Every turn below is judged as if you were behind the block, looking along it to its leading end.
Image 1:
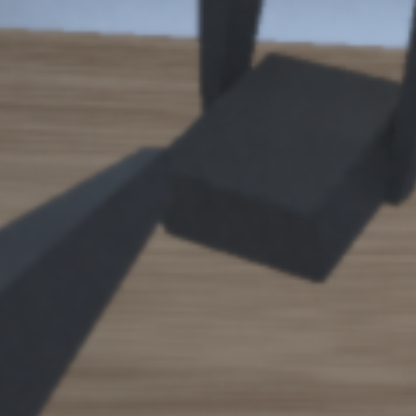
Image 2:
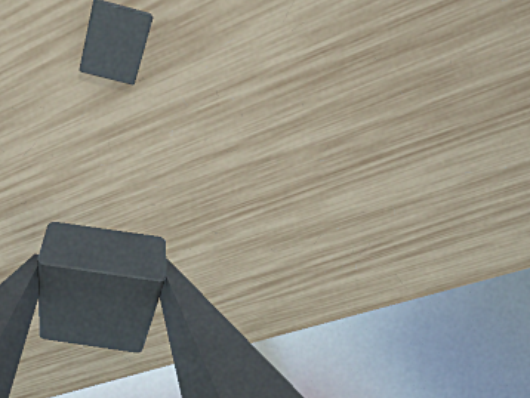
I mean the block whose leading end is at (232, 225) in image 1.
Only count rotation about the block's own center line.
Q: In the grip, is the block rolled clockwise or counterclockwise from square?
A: clockwise

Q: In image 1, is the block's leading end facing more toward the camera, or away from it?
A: toward

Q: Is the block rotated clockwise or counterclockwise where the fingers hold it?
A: clockwise
